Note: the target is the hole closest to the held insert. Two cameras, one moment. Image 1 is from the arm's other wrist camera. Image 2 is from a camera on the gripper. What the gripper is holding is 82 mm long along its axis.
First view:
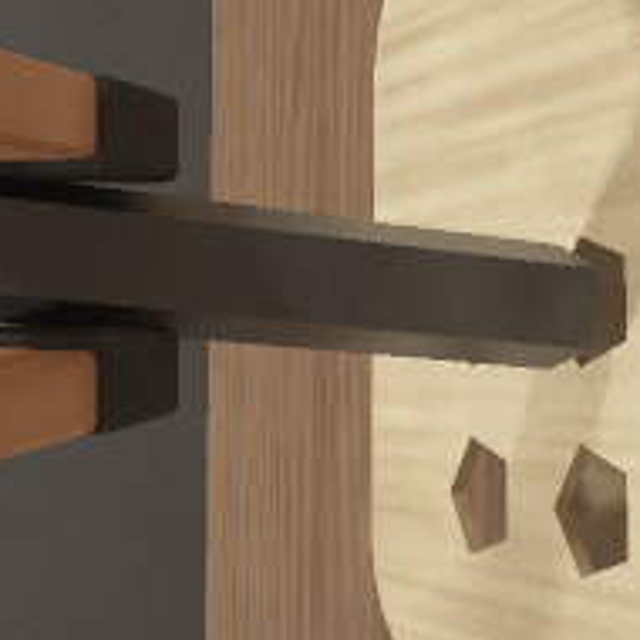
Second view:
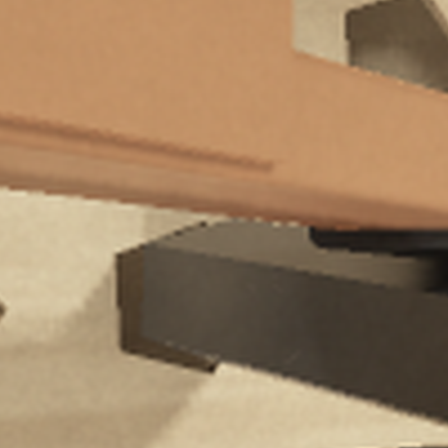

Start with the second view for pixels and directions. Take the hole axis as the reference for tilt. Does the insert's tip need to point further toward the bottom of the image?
Yes
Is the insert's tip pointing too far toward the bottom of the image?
No
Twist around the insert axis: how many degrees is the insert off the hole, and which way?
4.0°, clockwise
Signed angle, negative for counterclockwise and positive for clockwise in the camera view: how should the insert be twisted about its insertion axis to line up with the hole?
-4.0°
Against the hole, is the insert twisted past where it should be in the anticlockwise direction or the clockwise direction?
clockwise
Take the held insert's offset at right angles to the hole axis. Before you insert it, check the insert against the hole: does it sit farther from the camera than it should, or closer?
Farther
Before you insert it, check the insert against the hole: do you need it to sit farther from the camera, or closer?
Closer
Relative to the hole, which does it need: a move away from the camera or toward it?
toward
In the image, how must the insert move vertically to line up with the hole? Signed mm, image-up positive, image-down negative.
-1.0 mm
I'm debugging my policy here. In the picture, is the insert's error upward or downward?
Upward
